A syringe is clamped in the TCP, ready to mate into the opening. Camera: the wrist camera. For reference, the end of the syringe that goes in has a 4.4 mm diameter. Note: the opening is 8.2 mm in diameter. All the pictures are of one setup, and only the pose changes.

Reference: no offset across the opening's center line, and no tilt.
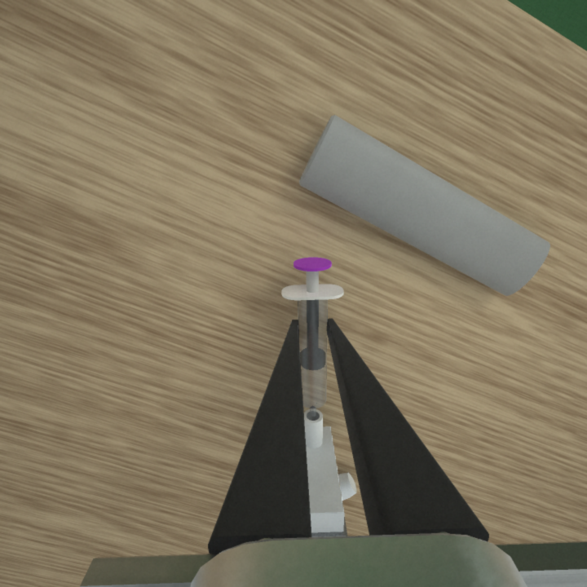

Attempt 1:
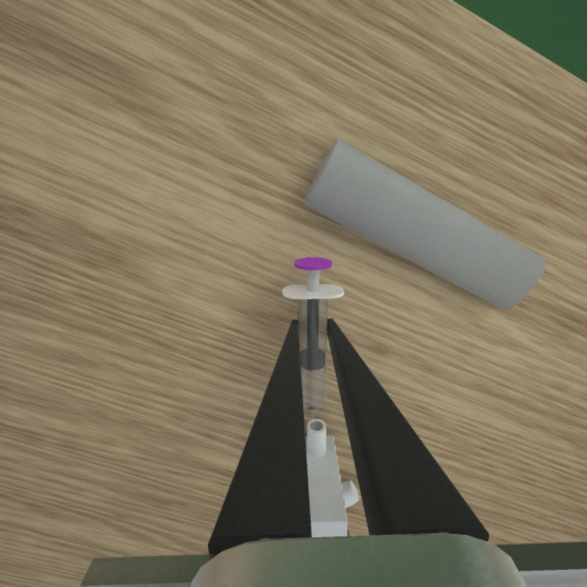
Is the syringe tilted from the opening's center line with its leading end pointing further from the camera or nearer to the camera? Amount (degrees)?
nearer, 1°

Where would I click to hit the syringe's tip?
[311, 416]

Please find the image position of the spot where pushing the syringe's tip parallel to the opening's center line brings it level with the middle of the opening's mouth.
[311, 430]

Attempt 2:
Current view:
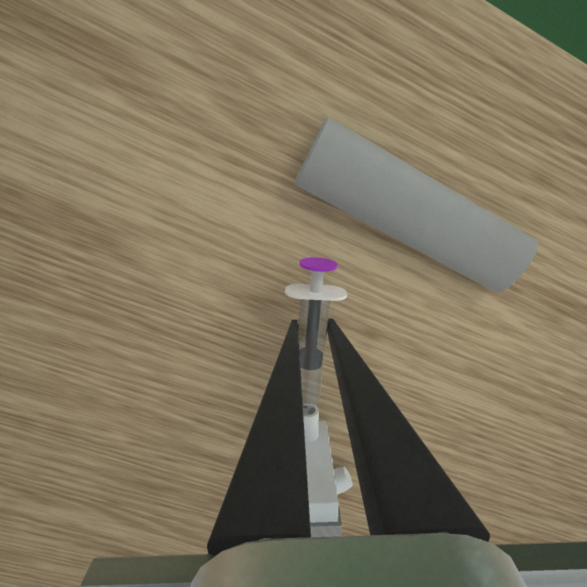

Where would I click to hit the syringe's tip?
[304, 414]

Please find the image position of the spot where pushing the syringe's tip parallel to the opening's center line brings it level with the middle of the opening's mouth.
[304, 416]

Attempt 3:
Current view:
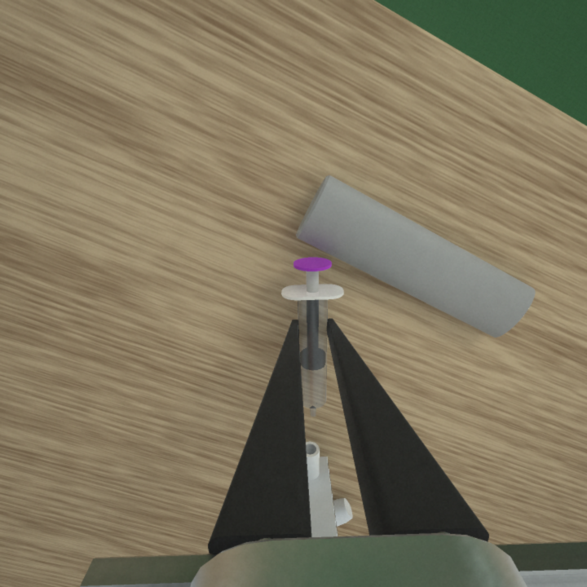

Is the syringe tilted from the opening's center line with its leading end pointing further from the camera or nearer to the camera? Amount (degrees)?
0°

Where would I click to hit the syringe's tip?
[313, 414]

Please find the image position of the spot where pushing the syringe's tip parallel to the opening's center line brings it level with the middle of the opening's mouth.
[313, 447]

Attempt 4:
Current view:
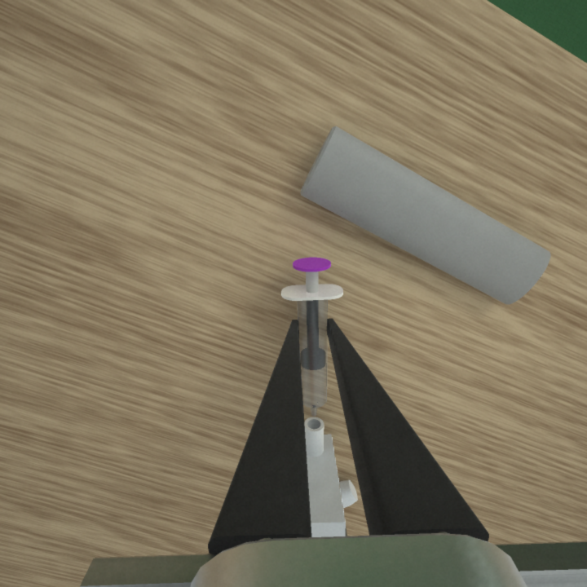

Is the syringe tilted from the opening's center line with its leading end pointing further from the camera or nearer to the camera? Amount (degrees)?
further, 1°

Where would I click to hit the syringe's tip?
[313, 413]

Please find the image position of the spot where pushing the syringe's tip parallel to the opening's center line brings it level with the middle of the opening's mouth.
[313, 421]

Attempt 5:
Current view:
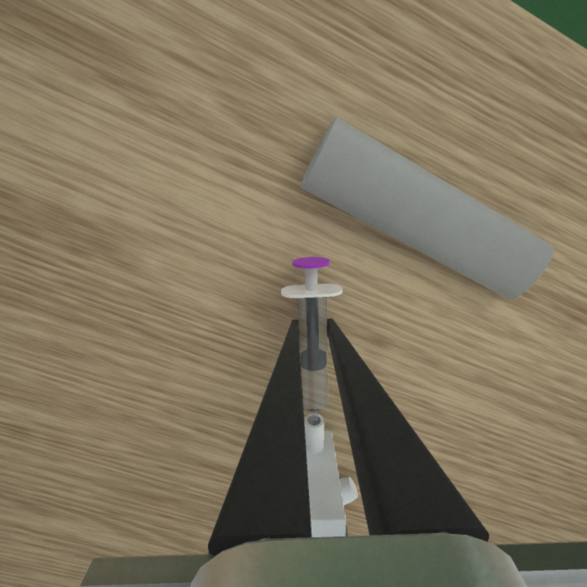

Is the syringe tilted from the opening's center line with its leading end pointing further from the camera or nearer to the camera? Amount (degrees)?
nearer, 4°

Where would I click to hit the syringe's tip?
[315, 419]

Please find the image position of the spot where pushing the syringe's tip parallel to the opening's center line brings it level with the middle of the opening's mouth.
[315, 422]

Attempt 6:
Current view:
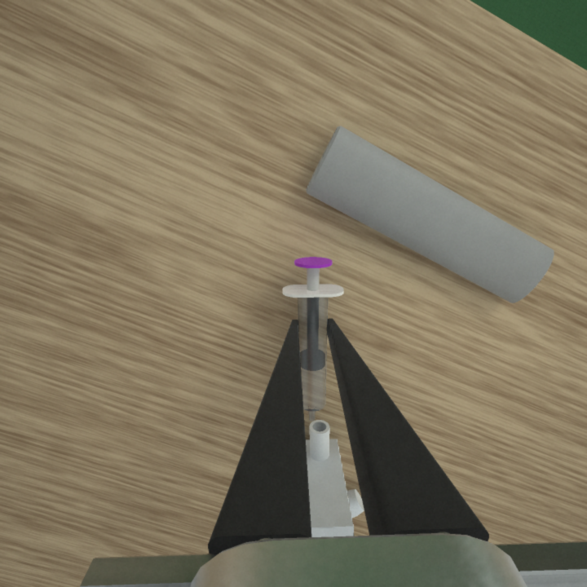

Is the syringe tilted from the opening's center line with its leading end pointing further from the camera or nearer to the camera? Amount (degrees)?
0°

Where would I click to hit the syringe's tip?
[311, 419]

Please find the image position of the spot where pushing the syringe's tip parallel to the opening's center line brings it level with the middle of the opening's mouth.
[311, 425]

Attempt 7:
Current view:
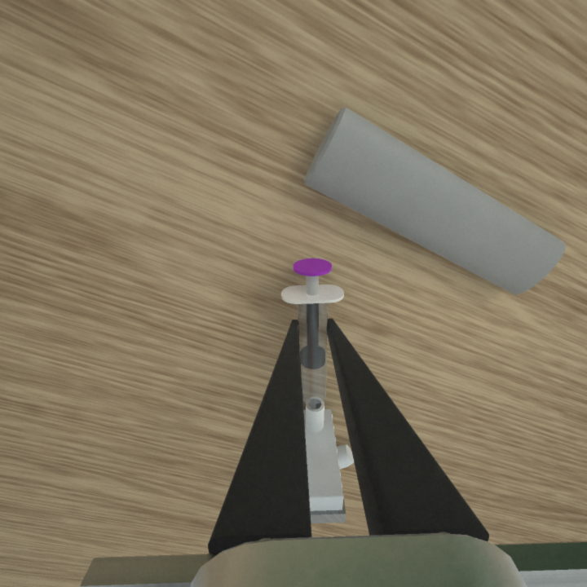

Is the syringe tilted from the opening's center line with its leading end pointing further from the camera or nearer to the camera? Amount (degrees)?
nearer, 4°

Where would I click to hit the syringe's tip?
[312, 408]

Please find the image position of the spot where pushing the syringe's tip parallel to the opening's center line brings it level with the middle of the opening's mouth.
[312, 408]
